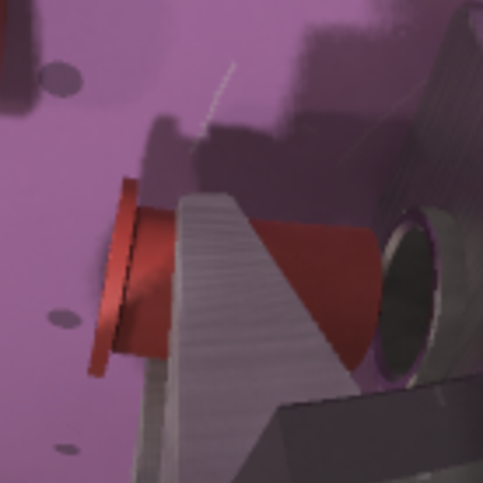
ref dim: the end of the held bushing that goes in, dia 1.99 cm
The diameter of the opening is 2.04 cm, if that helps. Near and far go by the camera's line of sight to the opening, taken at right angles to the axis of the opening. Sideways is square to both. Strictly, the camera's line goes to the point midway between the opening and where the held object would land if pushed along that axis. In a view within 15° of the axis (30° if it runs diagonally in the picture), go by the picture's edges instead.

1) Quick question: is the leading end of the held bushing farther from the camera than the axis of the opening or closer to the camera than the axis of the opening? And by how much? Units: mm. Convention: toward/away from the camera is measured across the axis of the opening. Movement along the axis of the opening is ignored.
0.0 mm
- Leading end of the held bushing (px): [355, 300]
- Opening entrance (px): [399, 301]
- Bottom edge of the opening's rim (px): [390, 375]
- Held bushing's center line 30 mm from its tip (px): [126, 279]
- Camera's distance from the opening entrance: 11.5 cm
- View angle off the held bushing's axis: 73 degrees
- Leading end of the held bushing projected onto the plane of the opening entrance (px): [399, 301]
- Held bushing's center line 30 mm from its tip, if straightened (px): [126, 279]
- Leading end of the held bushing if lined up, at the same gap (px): [355, 300]
